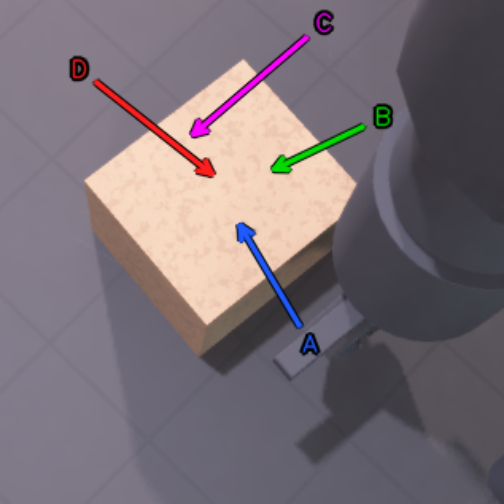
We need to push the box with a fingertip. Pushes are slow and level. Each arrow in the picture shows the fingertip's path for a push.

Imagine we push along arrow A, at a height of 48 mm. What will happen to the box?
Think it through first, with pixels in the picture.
The push goes from (299, 325) to (240, 225).
In the picture, it goes mostly up.
The center of mass is at (220, 214). Projected to the push's height, it's at (223, 197).
The push's line passes through the center of mass.
Pushing up, through the center of mass, slides it with almost no turn.
Answer: It slides along with almost no turn.
